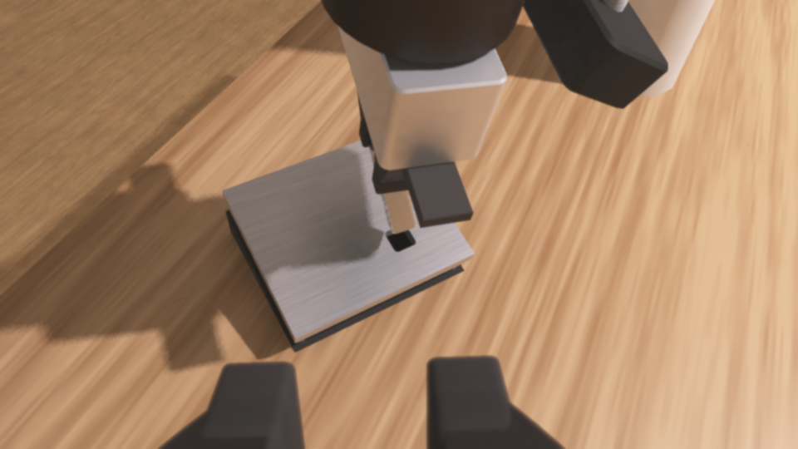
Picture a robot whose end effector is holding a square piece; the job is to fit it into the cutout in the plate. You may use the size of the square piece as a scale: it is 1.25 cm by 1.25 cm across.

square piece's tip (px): (401, 224)
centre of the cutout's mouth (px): (400, 238)
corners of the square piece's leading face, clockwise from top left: (387, 222), (410, 215), (416, 227), (392, 234)
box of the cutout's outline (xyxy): [383, 223, 417, 253]
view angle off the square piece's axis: 57.4 degrees
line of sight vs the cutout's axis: 28.7 degrees
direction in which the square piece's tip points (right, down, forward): [0.20, 0.82, 0.54]
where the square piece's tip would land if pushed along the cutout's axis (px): (396, 240)
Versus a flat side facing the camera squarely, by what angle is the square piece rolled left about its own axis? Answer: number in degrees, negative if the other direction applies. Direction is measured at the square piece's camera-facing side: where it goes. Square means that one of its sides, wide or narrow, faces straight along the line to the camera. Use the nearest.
-6.7
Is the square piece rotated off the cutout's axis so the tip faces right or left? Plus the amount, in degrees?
right, 26.8 degrees
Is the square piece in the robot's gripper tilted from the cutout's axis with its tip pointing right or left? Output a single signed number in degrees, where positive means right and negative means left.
26.8
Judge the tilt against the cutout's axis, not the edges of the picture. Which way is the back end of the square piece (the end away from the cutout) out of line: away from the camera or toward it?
Away from the camera
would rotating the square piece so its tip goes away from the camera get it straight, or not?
yes
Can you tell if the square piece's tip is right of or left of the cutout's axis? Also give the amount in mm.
left, 1.7 mm
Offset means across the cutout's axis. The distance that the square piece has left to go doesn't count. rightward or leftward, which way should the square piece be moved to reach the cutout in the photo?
rightward
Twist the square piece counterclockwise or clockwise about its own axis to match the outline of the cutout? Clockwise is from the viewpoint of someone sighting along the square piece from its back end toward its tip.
counterclockwise
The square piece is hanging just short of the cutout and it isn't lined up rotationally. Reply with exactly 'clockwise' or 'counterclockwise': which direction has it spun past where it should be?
clockwise
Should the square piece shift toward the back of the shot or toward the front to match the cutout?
Toward the back
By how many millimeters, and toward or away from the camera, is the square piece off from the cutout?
1.9 mm toward the camera.
